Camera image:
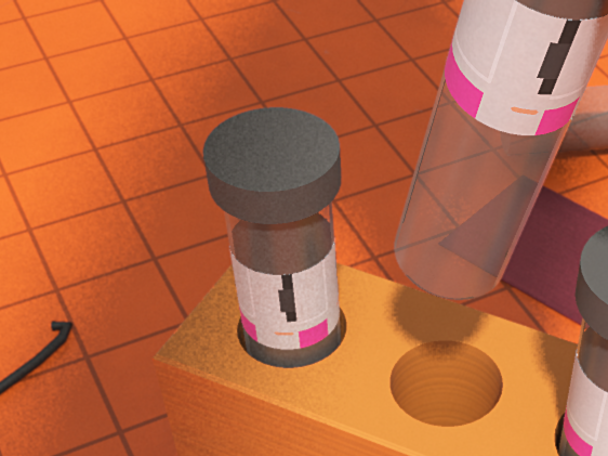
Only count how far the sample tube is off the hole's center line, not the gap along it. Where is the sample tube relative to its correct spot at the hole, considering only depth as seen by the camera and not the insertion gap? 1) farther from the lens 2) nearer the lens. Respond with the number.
2
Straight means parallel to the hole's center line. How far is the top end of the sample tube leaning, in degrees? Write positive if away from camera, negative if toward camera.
-8°
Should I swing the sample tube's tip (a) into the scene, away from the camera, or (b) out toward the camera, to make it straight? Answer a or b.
b
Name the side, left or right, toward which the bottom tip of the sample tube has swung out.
left
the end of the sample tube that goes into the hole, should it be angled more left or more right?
right
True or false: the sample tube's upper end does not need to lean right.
true
